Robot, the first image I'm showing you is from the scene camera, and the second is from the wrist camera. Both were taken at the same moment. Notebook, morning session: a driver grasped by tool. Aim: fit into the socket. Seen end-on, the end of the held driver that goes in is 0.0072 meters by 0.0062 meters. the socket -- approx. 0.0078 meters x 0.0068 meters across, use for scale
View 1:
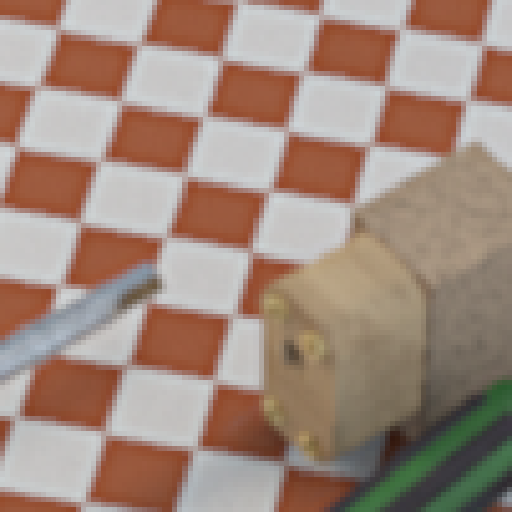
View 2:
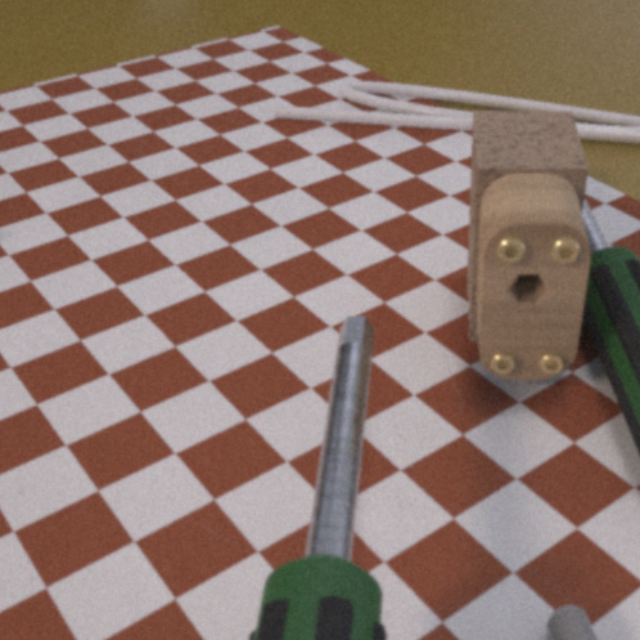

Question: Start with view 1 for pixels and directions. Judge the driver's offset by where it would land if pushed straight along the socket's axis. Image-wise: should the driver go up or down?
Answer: Down

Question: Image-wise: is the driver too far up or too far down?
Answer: Too far up

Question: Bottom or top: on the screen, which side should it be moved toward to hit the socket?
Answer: bottom

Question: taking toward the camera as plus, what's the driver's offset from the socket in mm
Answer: -26 mm

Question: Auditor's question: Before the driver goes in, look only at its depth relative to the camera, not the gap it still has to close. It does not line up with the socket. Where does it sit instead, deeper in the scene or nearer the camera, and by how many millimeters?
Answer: Deeper in the scene, 26 mm
